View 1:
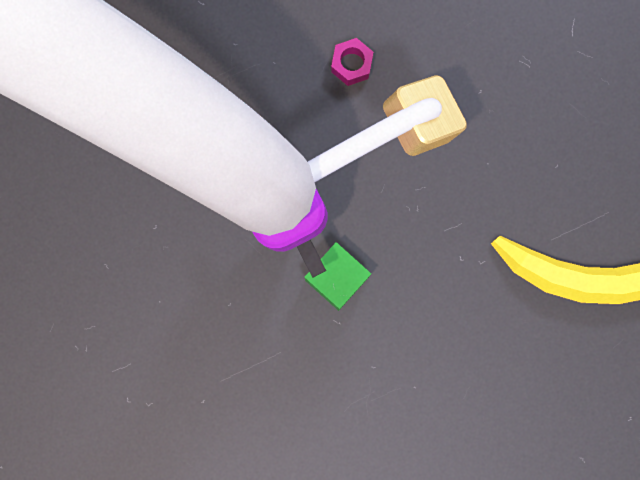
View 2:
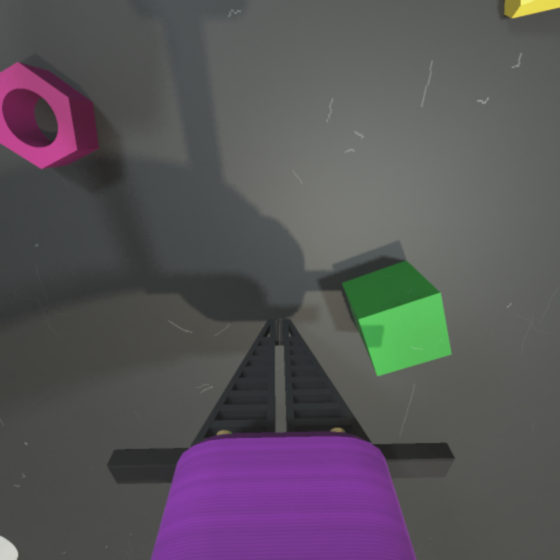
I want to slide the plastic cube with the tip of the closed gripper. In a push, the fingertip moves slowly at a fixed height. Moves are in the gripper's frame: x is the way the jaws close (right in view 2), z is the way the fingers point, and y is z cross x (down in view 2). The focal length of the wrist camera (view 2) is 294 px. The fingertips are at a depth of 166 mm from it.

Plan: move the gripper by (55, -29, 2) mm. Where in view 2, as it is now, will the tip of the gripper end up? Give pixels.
(383, 274)

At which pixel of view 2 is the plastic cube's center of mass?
(392, 316)

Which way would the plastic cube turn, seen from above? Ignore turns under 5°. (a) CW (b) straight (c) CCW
a

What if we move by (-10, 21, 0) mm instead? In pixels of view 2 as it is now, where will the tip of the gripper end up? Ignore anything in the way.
(262, 349)

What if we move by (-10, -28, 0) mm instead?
(259, 280)

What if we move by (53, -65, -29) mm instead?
(421, 232)
